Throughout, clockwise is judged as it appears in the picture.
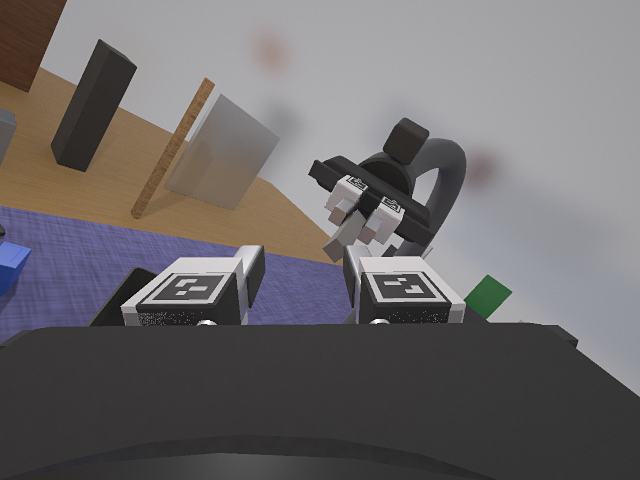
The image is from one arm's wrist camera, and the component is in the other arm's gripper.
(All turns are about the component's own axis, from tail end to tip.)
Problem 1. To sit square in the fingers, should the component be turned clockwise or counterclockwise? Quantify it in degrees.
Counterclockwise, 19°
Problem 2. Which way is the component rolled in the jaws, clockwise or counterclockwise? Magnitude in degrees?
Clockwise, 19°
